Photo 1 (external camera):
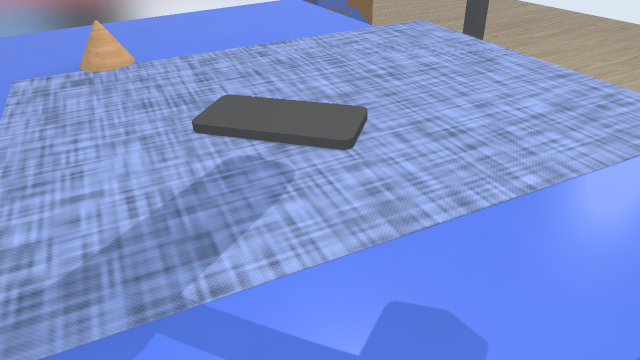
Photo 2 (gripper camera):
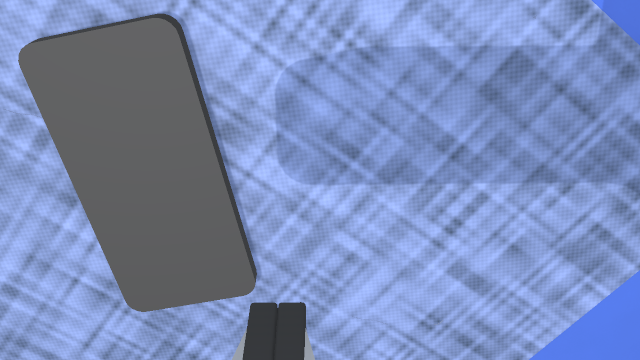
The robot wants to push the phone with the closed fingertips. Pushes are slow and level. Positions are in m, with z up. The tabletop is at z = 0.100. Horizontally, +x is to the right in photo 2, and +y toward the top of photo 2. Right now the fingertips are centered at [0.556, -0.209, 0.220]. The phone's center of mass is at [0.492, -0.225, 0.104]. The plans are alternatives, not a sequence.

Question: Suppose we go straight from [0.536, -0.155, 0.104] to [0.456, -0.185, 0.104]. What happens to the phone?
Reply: It slides, and turns counterclockwise by about 40° (seen from above).

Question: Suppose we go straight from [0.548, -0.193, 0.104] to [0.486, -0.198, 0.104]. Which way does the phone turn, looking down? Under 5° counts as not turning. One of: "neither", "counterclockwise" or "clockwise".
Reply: counterclockwise

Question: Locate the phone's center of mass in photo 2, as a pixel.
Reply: [151, 179]

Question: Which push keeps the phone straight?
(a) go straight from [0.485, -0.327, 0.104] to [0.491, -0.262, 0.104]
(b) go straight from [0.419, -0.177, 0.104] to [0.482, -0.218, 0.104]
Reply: (a)
